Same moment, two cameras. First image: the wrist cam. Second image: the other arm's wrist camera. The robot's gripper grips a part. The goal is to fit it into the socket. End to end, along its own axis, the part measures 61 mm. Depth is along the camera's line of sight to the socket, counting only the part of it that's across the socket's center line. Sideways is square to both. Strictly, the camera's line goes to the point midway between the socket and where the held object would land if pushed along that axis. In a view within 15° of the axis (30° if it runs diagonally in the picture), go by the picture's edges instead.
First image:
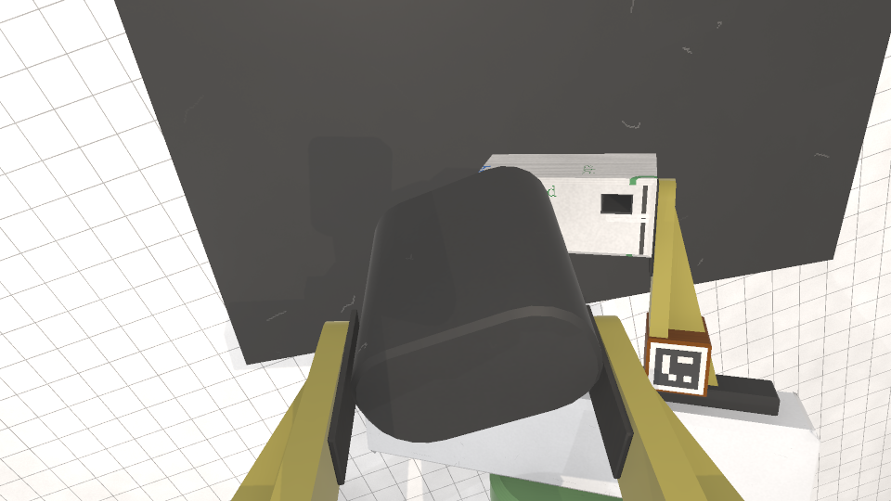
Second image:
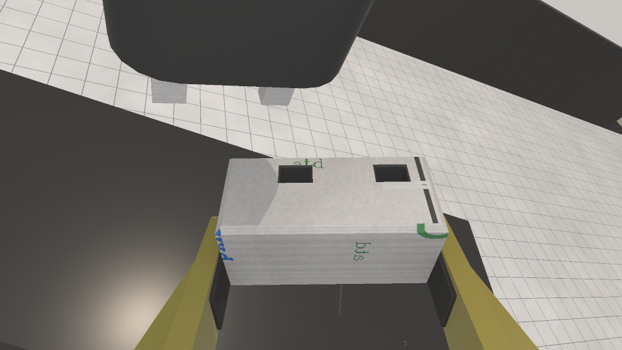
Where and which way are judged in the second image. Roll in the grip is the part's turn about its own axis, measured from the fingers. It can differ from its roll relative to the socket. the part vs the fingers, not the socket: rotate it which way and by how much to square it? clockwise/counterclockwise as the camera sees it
clockwise, 22°
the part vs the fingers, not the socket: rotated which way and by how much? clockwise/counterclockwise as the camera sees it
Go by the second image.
counterclockwise, 22°
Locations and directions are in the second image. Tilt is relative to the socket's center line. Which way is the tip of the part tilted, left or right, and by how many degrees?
Left, 17 degrees
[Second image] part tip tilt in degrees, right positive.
-17
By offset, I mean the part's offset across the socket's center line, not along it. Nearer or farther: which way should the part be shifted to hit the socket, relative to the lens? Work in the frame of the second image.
Nearer
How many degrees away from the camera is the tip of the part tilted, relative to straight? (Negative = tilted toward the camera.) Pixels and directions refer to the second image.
12°
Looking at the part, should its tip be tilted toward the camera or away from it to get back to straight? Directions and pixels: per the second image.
toward
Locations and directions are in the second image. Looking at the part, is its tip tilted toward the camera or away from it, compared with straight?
away
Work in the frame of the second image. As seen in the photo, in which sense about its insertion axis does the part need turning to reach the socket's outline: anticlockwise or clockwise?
clockwise
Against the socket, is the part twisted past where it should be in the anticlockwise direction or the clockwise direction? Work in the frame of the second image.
anticlockwise
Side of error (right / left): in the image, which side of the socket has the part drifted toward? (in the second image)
Left
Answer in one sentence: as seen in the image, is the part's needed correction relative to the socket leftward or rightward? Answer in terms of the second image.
Its needed correction is rightward.
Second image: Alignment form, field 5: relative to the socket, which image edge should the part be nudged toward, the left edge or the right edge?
Right edge
